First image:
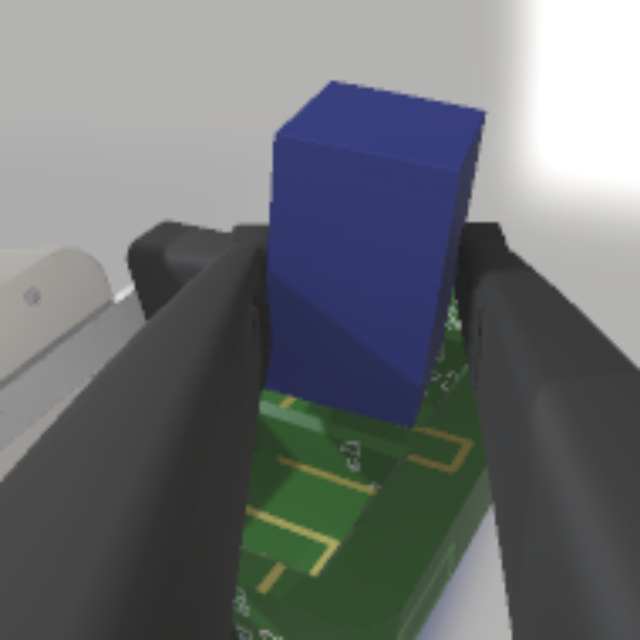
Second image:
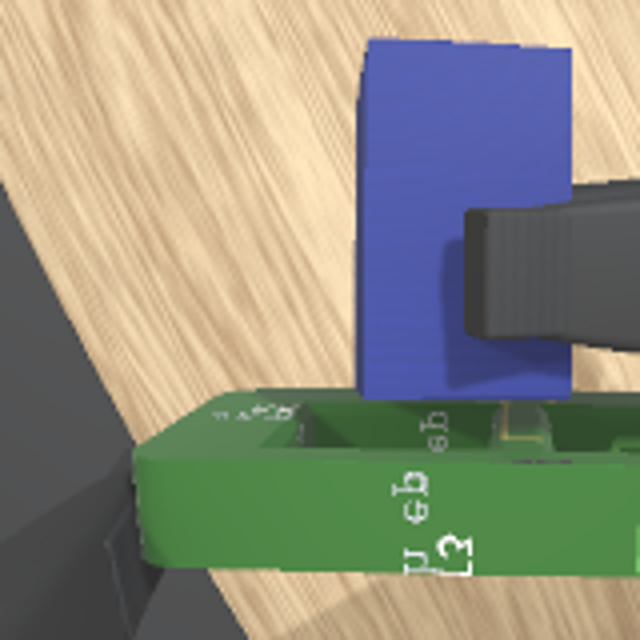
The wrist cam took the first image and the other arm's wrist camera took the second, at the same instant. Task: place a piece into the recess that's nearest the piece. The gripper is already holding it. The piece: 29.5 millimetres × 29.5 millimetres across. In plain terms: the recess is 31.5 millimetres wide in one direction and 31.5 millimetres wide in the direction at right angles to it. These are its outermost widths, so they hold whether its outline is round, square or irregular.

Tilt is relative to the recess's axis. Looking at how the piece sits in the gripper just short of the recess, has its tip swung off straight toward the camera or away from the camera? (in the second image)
Its tip has swung 7° toward the camera.

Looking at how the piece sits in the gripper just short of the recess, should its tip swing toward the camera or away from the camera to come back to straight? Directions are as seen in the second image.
Its tip should swing 7° away from the camera.

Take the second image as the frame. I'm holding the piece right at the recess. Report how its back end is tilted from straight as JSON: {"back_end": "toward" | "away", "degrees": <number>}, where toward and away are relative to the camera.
{"back_end": "away", "degrees": 7}

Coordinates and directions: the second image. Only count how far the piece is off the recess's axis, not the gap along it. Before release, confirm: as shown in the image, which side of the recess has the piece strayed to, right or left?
Right

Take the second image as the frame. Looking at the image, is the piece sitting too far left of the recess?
No

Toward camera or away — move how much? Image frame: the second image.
1.6 mm away from the camera.

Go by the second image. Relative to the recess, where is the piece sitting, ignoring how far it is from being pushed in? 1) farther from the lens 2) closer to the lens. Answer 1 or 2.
2

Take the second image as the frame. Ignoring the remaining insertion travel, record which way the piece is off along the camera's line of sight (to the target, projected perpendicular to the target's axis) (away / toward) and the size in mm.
Toward, 1.6 mm
